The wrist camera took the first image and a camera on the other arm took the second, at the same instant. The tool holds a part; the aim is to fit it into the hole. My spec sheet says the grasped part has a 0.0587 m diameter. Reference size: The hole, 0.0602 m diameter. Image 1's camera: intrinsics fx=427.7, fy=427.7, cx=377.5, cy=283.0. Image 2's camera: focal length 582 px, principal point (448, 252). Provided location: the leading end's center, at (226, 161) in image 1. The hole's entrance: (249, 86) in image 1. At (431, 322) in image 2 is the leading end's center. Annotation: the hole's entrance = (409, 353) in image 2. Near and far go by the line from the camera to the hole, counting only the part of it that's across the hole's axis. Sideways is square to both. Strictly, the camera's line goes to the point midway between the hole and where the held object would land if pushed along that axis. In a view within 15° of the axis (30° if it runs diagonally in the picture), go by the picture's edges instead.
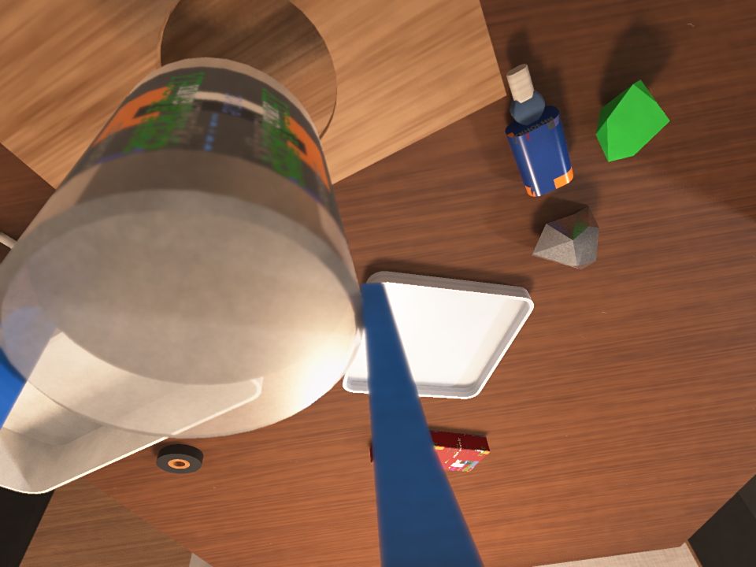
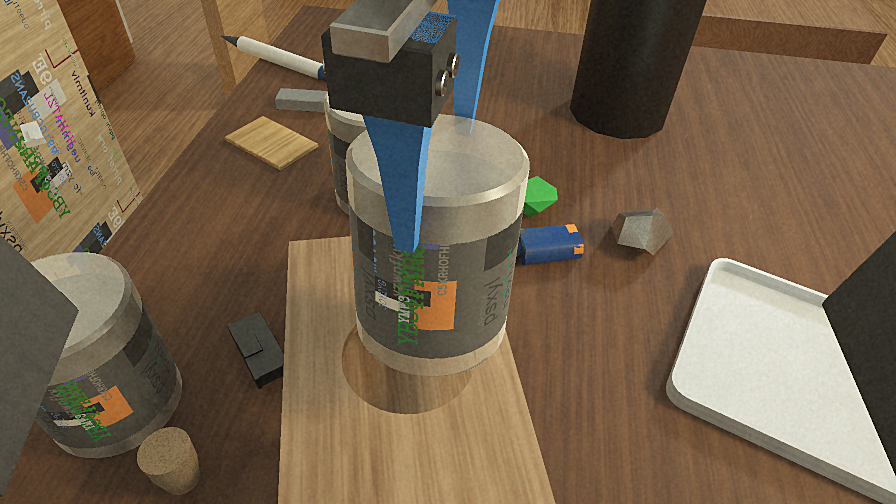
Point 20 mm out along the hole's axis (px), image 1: (240, 107)
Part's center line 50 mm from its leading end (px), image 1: (212, 258)
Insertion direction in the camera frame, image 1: [-0.08, -0.67, 0.74]
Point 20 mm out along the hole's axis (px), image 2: (408, 326)
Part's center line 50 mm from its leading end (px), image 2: (435, 219)
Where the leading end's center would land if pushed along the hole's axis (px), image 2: (429, 368)
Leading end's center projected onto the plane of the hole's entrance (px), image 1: (243, 120)

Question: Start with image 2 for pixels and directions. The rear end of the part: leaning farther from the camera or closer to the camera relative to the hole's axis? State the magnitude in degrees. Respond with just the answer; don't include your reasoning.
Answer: Farther, 7°

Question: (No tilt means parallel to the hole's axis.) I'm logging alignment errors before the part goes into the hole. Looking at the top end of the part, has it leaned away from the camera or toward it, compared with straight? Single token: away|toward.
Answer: away

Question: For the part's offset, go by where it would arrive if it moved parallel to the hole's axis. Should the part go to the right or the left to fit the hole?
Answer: It should go to the left.

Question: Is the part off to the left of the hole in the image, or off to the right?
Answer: It's off to the right.

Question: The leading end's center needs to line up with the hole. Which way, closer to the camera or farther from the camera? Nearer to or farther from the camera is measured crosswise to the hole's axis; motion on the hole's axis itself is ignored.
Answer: Farther

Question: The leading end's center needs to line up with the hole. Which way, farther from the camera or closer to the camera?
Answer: Farther

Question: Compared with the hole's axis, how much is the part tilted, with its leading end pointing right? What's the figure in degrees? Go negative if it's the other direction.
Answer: -1

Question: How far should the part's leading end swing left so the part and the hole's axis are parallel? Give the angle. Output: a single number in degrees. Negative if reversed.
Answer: -1
